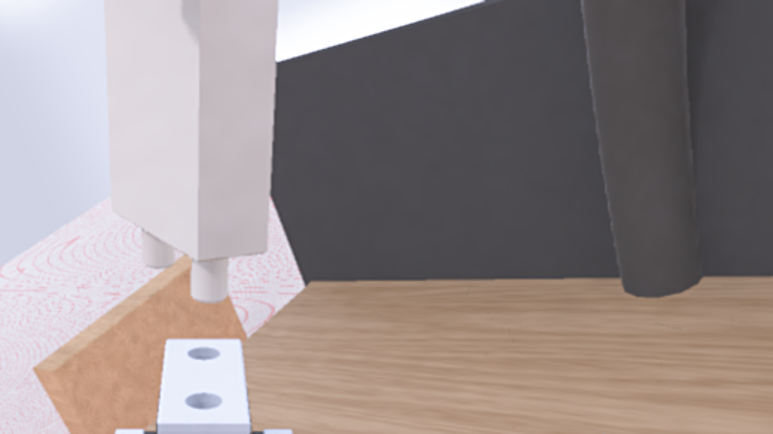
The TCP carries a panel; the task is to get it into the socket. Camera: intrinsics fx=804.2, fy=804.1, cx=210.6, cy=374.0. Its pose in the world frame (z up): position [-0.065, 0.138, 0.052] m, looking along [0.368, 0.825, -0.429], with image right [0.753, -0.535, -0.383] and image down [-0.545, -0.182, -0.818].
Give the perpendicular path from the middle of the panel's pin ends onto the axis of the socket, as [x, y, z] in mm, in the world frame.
[1.8, -3.3, -1.3]

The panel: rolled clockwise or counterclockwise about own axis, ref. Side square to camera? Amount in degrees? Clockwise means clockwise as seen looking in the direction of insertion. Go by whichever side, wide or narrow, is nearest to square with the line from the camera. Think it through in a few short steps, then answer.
Across its leading end, its midline runs from (167, 282) to (197, 278)
Square to the camera, that would run from (165, 280) to (199, 280)
So it's rolled about 25° counterclockwise
So: counterclockwise, 25°

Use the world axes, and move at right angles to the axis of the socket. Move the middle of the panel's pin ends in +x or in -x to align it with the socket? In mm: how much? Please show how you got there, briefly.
Move right ≈ 3.6 mm, along [0.76, -0.52, -0.39]
Move away from the camera ≈ -1.7 mm, along [0.54, 0.84, -0.04]
x: 3.6 × 0.76 + -1.7 × 0.54 = 1.8 mm
So: +x, 1.8 mm

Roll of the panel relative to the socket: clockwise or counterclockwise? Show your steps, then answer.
Across its leading end, its midline runs from (167, 282) to (197, 278)
Matched to the socket, that would run from (165, 280) to (199, 280)
So it's rolled about 27° counterclockwise
So: counterclockwise

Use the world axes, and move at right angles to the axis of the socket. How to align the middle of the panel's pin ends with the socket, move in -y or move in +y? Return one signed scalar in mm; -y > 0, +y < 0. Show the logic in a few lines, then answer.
Move right ≈ 3.6 mm, along [0.76, -0.52, -0.39]
Move away from the camera ≈ -1.7 mm, along [0.54, 0.84, -0.04]
y: 3.6 × -0.52 + -1.7 × 0.84 = -3.3 mm
So: +3.3

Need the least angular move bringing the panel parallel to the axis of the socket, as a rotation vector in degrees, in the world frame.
[0, -1, 0]

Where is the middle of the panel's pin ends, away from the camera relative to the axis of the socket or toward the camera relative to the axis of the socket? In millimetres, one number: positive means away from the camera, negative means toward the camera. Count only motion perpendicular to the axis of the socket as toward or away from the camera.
+1.7

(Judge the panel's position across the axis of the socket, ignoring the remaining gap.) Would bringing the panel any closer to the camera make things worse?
No

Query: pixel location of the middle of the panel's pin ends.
(182, 280)

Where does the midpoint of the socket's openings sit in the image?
(203, 375)

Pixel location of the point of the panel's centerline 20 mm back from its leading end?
(182, 160)

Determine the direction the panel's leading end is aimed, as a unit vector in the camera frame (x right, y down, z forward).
[-0.02, 0.91, 0.41]

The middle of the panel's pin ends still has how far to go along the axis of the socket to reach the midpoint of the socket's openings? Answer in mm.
17.0 mm

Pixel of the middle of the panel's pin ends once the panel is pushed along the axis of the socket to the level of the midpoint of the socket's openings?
(183, 371)

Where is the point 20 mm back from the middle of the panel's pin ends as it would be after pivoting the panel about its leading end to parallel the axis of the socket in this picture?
(181, 160)
